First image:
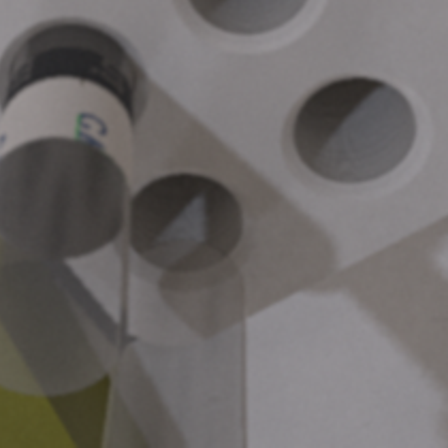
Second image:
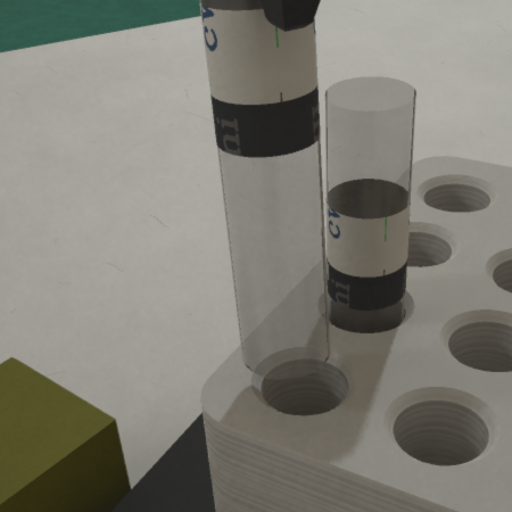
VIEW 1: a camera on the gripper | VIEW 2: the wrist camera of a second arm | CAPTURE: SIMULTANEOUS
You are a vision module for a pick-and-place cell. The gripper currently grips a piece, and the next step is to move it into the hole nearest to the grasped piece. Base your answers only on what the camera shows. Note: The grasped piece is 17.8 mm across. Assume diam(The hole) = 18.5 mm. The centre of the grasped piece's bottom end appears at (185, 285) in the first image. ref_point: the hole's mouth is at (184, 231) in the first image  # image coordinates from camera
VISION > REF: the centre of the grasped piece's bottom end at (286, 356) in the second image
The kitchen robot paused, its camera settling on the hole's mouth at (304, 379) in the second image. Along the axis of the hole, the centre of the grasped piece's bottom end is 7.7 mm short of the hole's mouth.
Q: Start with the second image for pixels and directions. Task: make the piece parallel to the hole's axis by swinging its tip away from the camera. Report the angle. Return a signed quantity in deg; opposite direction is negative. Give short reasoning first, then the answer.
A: If it were straight, the piece would be seen about 51° from end-on
It's seen about 55° from end-on
Its tail end leans 55 - 51 = 4° away from the camera, so its tip points toward the camera
Answer: 4
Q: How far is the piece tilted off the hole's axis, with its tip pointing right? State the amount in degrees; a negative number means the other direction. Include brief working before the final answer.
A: Tip at (286, 356)
50 mm back along its center line: (266, 115)
If it were straight, that would be at (274, 121)
The difference has a component of 8.4 px left
At about 5.96 px/mm, that's 8.4 / 5.96 = 1.4 mm
Its tail end leans asin(1.4 / 50) = 2° that way, so its tip points right
Answer: 2
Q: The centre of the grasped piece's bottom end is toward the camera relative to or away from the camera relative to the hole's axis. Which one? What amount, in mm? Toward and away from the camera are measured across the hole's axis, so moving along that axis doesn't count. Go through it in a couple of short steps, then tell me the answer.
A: The second image: tip at (286, 356), hole at (304, 379)
The first image: tip at (185, 285), hole at (184, 231)
Let g be the gap along the axis, d the offset away from the second image's camera, and s the offset to the right in the second image
s ≈ -3.5 mm
In the second image it looks 4.8 mm out along the axis: 0.76 g + 0.65 d + 0.01 s = 4.8
In the first image it looks 7.7 mm out along the axis: 0.59 g - 0.39 d - 0.7 s = 7.7
Solving: g = 7.8 mm, d = -1.7 mm
Answer: 1.7 mm toward
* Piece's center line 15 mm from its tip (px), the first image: (180, 357)
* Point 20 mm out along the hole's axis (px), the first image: (188, 321)
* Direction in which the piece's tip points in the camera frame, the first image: [0.07, -0.37, 0.92]
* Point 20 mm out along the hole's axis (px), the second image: (301, 300)
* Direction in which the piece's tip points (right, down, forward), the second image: [0.08, 0.83, 0.56]
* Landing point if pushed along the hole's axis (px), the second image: (287, 385)
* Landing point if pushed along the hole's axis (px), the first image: (183, 252)
